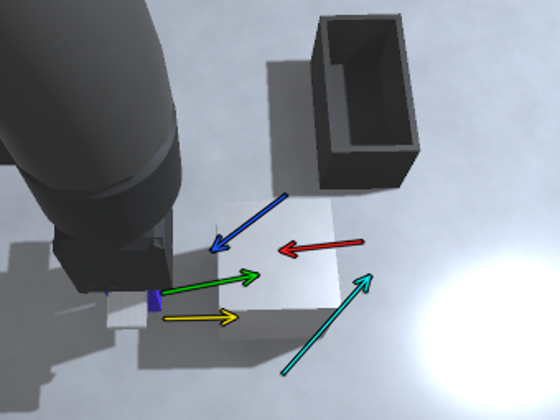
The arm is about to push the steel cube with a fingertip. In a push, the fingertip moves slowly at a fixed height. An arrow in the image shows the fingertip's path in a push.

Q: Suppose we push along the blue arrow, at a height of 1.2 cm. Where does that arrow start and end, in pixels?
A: From [285, 195] to [212, 250]

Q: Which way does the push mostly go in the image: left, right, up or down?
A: left

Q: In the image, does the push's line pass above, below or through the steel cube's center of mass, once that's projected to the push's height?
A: Above it

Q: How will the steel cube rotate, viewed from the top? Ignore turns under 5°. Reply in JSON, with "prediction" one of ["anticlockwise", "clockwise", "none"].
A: {"prediction": "anticlockwise"}
